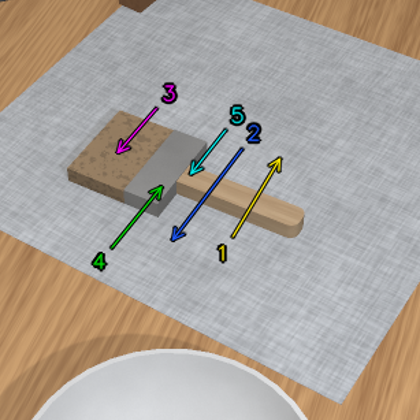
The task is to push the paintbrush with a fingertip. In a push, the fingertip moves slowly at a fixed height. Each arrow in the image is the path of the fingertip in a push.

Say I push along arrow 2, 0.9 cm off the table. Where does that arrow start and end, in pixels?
From [242, 149] to [173, 239]

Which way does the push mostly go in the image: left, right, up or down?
down

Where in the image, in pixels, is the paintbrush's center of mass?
[169, 173]

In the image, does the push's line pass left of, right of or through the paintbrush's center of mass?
Right of it

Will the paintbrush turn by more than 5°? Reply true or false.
true
